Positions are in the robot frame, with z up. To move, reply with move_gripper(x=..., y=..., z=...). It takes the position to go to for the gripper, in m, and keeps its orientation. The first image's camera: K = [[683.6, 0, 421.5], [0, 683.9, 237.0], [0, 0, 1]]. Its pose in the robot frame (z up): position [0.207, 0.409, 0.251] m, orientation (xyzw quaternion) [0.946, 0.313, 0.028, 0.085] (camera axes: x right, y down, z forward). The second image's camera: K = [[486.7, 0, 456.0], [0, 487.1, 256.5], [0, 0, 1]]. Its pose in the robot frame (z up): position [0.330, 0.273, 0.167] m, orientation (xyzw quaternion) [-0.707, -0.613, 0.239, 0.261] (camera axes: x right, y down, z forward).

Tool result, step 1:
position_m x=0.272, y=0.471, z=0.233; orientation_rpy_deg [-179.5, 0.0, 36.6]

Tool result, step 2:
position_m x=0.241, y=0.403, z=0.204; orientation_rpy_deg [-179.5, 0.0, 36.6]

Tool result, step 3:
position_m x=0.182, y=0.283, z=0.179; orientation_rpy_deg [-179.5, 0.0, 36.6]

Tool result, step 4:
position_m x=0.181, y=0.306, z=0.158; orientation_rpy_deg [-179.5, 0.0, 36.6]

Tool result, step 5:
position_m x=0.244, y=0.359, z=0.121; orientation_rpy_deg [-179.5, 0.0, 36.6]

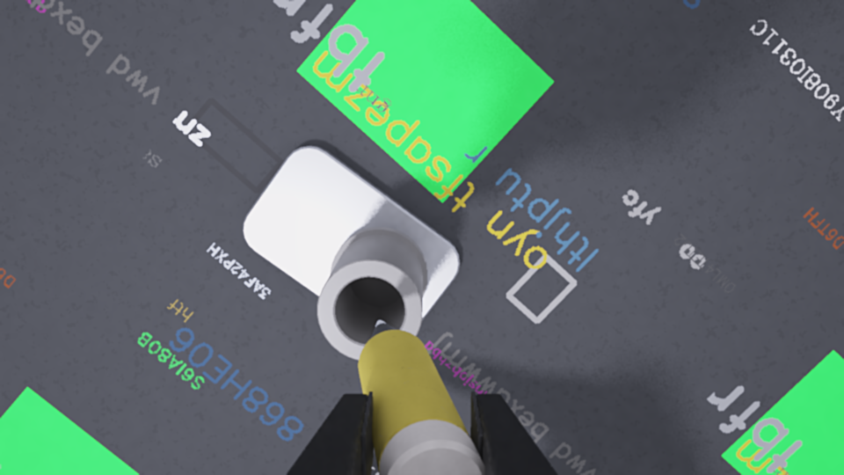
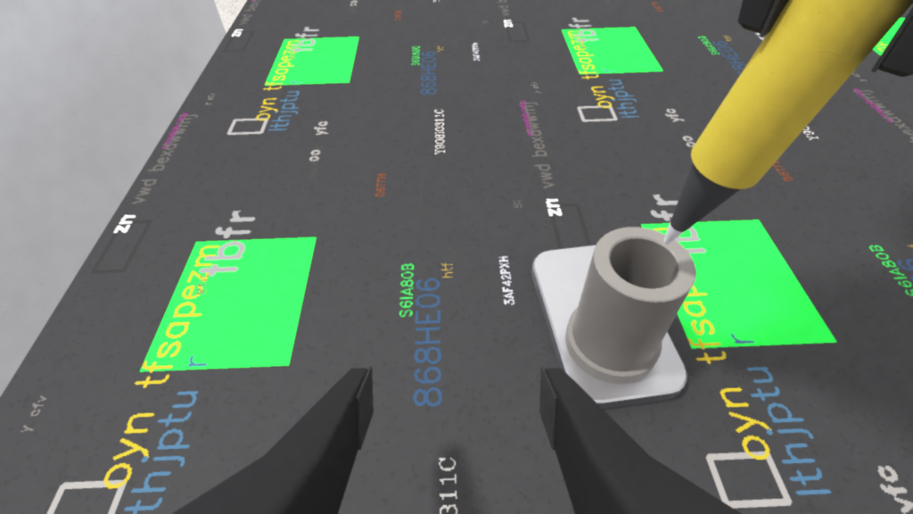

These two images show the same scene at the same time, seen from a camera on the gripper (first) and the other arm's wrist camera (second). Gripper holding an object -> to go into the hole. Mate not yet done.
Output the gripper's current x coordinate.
0.244 m
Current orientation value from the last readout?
[-179.5, 0.0, 36.6]
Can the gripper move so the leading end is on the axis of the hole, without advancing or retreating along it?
move_gripper(x=0.241, y=0.357, z=0.121)
